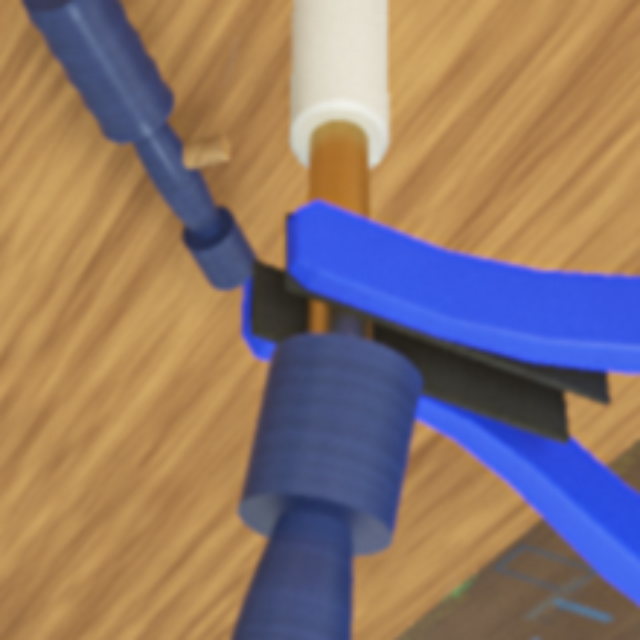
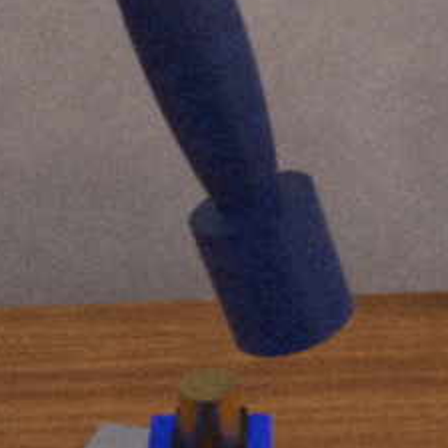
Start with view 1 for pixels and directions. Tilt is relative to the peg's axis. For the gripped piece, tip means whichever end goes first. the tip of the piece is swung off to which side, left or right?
right
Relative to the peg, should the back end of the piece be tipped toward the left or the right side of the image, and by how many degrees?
Toward the right side, 10.4 degrees
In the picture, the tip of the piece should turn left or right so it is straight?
left
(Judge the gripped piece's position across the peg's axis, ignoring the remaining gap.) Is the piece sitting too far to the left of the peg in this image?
No
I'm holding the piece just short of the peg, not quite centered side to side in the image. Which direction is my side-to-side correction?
Leftward.
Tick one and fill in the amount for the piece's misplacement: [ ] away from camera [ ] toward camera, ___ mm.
Toward camera, 11.4 mm
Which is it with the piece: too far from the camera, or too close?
Too close to the camera, 11.4 mm.
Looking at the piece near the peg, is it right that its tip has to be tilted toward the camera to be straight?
No
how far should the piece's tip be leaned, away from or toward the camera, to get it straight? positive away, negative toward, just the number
+15.1°
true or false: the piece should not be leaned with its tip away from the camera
false
